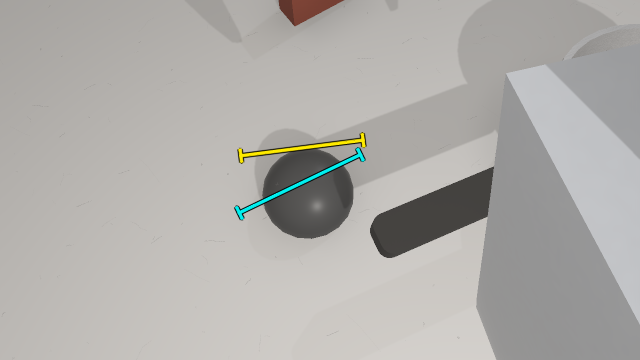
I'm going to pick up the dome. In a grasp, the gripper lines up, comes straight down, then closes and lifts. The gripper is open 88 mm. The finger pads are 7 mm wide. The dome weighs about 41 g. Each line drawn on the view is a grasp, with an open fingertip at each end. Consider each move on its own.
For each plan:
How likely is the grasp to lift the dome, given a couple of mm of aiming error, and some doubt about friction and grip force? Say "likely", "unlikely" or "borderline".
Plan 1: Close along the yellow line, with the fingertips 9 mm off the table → unlikely
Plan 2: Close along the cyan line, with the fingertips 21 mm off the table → unlikely
